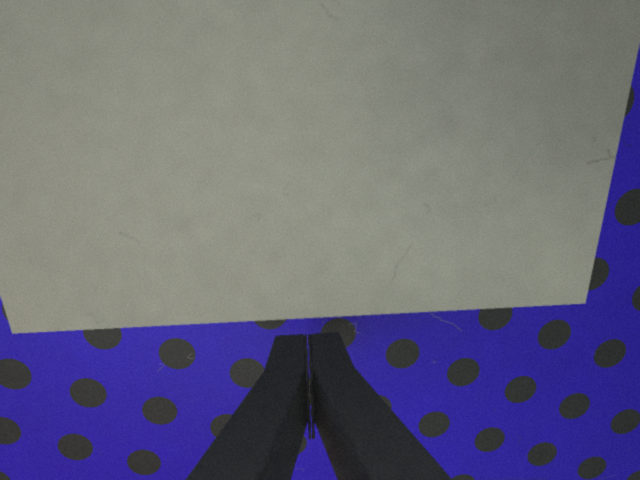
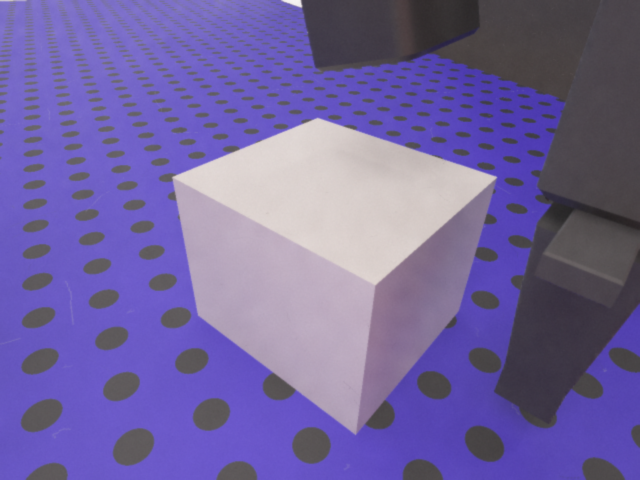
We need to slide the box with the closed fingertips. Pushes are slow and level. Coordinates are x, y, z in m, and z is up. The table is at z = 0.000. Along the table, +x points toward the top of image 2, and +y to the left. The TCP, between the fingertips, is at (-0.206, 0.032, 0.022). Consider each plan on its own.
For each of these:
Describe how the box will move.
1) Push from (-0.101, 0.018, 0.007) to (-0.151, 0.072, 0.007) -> It slides, and turns clockwise by about 20° (seen from above).
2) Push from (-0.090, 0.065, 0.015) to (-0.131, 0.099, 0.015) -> It slides, and turns counterclockwise by about 5° (seen from above).
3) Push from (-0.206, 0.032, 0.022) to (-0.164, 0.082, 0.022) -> It slides along with almost no turn.
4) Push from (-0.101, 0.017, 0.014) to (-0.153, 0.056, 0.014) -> It slides, and turns clockwise by about 25° (seen from above).
